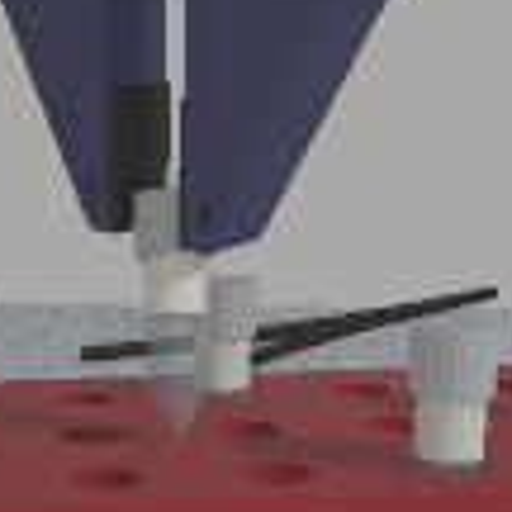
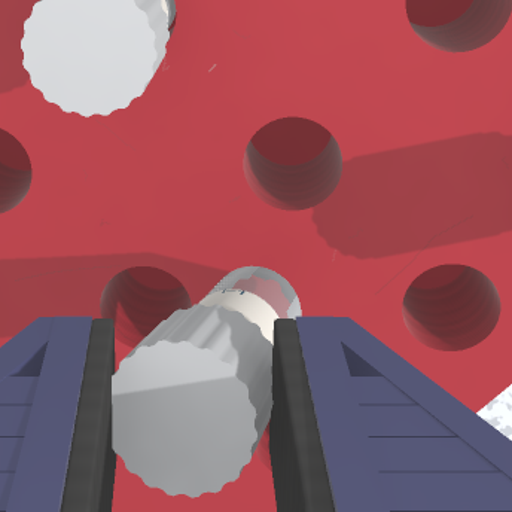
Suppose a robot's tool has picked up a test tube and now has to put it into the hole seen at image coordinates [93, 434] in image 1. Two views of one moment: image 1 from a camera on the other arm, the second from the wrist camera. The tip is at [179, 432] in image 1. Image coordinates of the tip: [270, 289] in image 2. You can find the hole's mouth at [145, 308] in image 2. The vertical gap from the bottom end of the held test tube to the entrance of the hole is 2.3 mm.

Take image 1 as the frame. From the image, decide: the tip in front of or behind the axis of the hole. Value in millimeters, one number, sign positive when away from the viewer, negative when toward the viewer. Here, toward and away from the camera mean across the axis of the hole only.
-8.0
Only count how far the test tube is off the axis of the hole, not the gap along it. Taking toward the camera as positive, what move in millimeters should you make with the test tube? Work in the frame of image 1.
-8.0 mm
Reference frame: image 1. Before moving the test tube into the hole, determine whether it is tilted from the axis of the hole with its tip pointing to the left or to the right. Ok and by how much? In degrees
right, 1°
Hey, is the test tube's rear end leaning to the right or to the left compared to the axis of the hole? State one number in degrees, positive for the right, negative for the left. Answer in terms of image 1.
-1
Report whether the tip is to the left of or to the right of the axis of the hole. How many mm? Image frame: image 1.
right, 15.9 mm
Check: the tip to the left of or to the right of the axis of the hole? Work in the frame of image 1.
right
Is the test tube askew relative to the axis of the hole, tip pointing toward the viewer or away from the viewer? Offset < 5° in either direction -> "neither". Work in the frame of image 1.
toward
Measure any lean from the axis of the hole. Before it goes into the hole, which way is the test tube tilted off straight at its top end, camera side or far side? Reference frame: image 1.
Far side
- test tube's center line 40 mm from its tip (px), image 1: [173, 213]
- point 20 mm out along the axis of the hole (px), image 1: [91, 329]
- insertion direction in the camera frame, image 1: [0.02, 0.97, 0.25]
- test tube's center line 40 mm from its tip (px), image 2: [189, 404]
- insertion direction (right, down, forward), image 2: [0.09, -0.26, 0.96]
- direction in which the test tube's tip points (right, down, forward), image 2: [0.28, -0.07, 0.96]
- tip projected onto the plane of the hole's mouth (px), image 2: [270, 282]
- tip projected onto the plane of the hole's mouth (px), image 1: [179, 444]
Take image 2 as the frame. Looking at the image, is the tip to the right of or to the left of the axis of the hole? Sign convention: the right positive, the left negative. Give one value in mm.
16.4
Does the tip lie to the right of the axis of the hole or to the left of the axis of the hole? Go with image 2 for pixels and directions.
right
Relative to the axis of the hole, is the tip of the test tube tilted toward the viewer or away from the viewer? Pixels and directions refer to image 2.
away
